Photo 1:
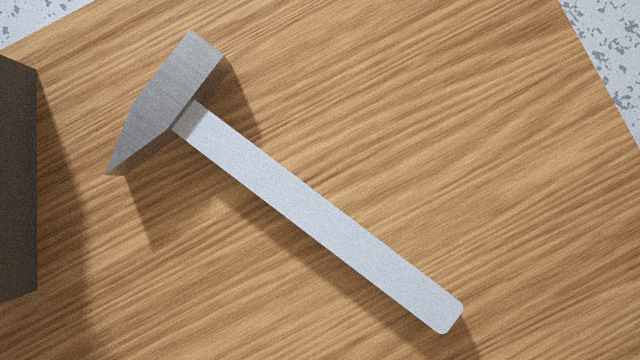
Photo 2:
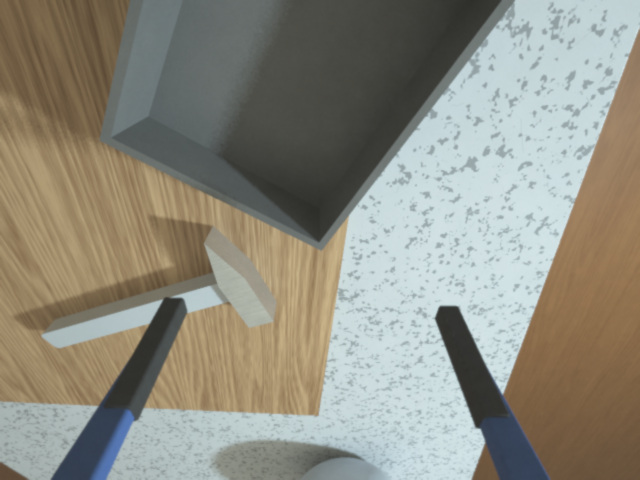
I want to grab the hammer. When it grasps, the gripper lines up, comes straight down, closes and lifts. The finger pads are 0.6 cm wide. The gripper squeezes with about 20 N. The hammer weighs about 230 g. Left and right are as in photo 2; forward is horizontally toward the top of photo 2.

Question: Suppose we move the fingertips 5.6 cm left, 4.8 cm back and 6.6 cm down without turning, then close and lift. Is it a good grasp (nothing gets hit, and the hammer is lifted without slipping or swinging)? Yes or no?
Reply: No
